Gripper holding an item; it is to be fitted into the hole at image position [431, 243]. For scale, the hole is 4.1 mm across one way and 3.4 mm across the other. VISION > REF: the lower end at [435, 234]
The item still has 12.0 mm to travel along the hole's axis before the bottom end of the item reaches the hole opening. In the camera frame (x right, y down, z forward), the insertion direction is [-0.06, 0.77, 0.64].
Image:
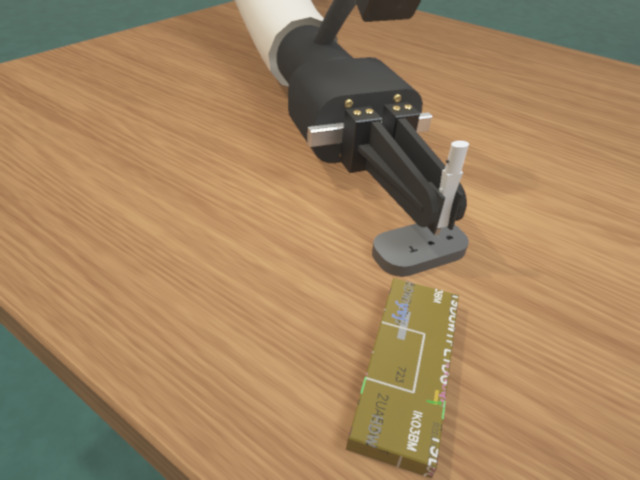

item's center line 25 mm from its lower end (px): [446, 196]
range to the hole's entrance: 29.0 cm
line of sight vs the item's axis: 53°
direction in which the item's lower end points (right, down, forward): [-0.06, 0.78, 0.63]
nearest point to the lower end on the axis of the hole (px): [435, 227]
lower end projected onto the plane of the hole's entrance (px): [431, 250]

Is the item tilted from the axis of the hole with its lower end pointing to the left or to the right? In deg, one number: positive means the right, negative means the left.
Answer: 0

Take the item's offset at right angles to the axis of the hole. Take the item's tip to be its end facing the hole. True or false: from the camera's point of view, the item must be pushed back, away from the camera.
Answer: True

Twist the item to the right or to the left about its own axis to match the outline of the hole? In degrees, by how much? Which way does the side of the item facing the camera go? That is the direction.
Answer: Unclear from this view: somewhere between 32° left and 27° right. A closer look or another angle would help.
